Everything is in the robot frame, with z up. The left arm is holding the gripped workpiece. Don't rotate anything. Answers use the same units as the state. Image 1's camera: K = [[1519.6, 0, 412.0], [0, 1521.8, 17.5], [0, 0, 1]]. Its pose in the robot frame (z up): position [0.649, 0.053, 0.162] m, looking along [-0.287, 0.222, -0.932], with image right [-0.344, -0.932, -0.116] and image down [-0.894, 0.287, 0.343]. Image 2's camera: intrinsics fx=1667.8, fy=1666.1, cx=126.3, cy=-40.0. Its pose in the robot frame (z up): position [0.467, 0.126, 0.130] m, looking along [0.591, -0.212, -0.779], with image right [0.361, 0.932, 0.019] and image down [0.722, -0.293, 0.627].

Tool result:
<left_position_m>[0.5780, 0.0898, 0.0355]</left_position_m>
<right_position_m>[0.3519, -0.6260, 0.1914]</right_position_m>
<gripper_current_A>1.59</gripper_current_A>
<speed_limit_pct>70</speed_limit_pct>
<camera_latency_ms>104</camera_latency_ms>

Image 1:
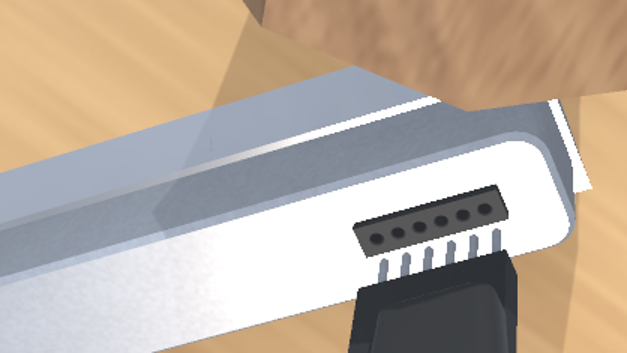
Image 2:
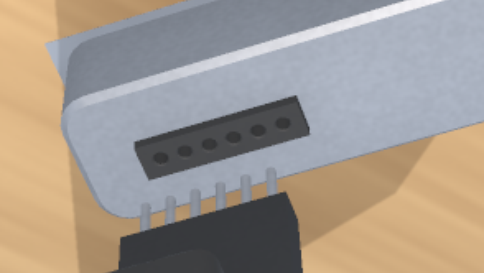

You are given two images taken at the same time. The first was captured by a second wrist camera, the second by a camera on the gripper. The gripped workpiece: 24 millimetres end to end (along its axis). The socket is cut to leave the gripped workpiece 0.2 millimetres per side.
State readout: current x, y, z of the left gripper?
[0.5780, 0.0898, 0.0355]
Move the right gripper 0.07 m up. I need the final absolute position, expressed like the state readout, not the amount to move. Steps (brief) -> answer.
Now at [0.3519, -0.6260, 0.1914]
Move by [0.0000, 0.0000, 0.0700]
x: 0.3519 + 0.0000 = 0.3519
y: -0.6260 + 0.0000 = -0.6260
z: 0.1914 + 0.0700 = 0.2614
Final answer: [0.3519, -0.6260, 0.2614]
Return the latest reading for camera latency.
104 ms
